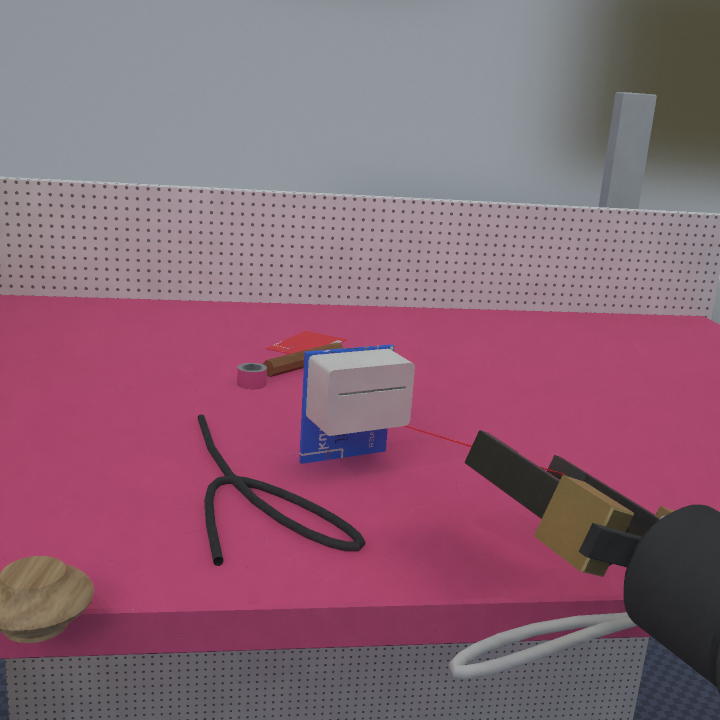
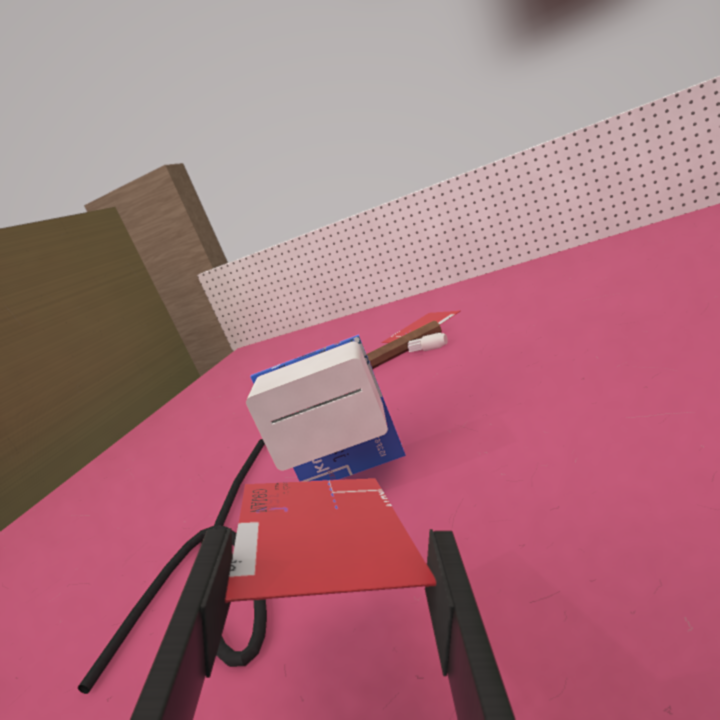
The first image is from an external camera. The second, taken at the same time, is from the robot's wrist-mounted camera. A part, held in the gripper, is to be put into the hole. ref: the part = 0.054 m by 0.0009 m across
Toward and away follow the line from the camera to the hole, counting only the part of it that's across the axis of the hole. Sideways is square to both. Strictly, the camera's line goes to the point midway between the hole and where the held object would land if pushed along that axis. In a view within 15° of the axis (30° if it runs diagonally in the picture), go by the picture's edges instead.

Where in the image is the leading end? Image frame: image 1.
[434, 434]

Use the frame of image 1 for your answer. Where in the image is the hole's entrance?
[373, 391]

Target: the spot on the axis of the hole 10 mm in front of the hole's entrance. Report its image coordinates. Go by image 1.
[379, 395]

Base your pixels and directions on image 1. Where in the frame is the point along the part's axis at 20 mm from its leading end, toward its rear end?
[455, 441]

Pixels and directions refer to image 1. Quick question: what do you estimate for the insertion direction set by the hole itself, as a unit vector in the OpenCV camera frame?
[-0.46, -0.30, 0.84]

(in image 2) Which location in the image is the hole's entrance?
[316, 406]

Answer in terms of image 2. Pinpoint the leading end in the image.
[311, 482]

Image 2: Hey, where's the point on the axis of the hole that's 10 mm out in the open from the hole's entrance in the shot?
[315, 413]

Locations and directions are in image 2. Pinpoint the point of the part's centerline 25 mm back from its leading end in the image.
[316, 504]

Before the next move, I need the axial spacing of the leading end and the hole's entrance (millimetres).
82

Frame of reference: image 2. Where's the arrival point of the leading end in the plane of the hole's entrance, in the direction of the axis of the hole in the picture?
[319, 407]

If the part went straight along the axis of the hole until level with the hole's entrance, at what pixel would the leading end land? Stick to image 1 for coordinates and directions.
[375, 392]

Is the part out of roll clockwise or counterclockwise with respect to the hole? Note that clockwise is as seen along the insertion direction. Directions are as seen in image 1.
Clockwise

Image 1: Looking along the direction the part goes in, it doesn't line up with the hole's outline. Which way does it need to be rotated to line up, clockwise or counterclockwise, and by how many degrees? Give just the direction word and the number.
counterclockwise 22

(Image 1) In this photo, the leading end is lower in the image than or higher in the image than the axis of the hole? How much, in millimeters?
0 mm

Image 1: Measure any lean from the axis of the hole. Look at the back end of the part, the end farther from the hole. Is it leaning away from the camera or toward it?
Away

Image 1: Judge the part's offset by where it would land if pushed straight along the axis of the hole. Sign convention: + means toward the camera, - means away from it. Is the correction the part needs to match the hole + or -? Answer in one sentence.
The correction is +.

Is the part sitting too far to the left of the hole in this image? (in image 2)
No

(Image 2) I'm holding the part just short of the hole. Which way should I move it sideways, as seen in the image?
Left.
